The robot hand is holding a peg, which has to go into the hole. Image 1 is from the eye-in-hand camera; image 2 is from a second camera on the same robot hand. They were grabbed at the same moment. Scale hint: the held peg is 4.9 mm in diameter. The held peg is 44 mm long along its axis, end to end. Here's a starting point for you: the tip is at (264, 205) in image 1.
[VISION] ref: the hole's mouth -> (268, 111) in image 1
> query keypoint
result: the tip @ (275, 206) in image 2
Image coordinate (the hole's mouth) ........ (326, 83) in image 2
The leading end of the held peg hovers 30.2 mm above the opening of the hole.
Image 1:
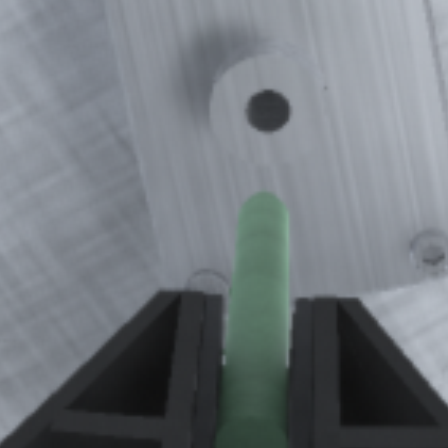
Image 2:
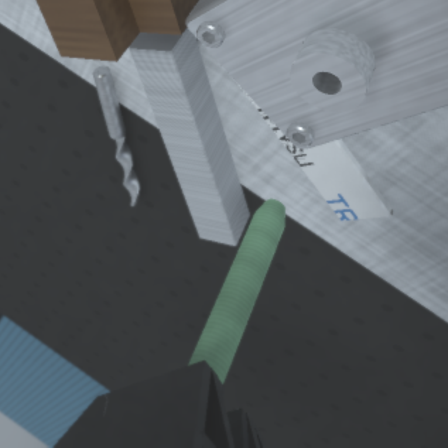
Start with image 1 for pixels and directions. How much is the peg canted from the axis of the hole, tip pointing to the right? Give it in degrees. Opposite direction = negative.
0
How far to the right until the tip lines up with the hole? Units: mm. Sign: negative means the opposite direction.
-0.1
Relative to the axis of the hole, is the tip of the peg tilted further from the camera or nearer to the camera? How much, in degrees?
0°
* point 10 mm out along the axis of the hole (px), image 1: (266, 138)
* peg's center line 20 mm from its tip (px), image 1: (259, 294)
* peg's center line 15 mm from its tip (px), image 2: (241, 287)
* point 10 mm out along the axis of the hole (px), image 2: (311, 119)
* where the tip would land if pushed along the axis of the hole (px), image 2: (326, 82)
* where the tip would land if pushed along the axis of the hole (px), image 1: (268, 111)
